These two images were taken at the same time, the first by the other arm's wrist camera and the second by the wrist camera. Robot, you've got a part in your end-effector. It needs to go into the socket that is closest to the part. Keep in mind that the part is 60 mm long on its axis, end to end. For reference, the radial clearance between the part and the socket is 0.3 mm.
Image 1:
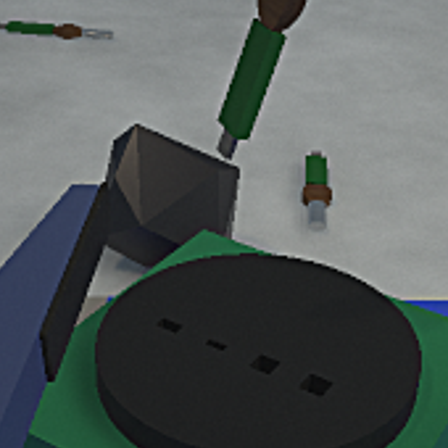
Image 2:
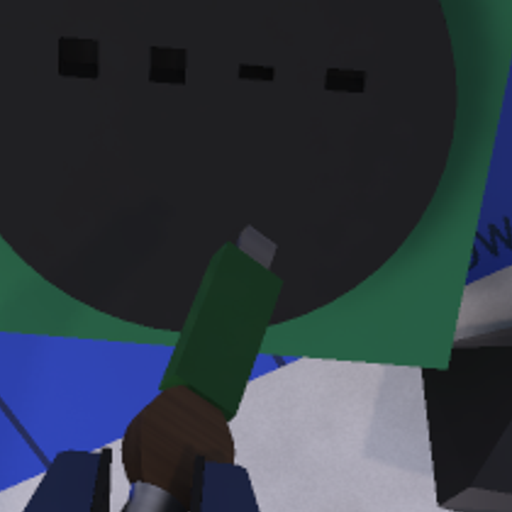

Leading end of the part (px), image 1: (223, 155)
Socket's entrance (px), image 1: (216, 344)
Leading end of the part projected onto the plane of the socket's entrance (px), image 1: (215, 338)
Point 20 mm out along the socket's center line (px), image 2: (254, 126)
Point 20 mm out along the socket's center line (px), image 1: (219, 274)
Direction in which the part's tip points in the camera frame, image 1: [-0.36, 0.86, 0.38]
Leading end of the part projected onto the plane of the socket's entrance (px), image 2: (264, 86)
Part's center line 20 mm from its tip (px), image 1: (254, 70)
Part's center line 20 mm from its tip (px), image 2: (218, 345)
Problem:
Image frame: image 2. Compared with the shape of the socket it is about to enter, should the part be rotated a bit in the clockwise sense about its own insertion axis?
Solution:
No
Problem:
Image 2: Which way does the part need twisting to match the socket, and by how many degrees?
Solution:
Counterclockwise, 32°
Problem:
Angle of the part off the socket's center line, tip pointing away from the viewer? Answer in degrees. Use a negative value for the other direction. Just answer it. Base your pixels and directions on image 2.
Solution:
-11
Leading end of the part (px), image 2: (259, 238)
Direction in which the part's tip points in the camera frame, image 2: [0.26, -0.72, 0.64]
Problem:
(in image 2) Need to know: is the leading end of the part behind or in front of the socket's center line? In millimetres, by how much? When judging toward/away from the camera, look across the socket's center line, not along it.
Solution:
2.1 mm behind
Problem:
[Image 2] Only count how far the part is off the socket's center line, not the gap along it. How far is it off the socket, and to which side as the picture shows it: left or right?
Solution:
1.3 mm to the right
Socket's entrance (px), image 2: (256, 73)
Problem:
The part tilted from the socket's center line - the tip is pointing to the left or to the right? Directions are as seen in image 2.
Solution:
Right
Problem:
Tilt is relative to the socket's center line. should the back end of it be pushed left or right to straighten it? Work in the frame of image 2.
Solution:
right
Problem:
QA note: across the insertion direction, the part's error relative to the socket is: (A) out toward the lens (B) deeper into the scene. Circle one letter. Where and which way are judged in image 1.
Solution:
B
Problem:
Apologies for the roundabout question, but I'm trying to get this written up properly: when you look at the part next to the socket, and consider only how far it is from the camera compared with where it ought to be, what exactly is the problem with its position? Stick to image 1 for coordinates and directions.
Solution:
It's too far from the camera
